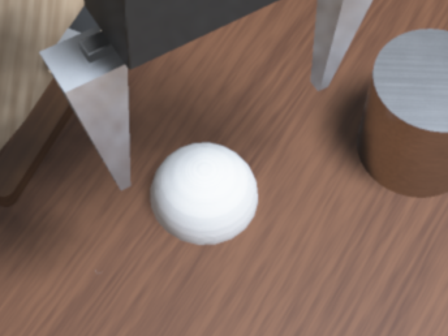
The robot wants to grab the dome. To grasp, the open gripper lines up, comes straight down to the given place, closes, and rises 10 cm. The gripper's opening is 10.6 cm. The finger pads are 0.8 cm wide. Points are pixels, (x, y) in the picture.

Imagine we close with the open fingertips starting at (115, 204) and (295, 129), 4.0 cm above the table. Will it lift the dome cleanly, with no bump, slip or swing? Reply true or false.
false
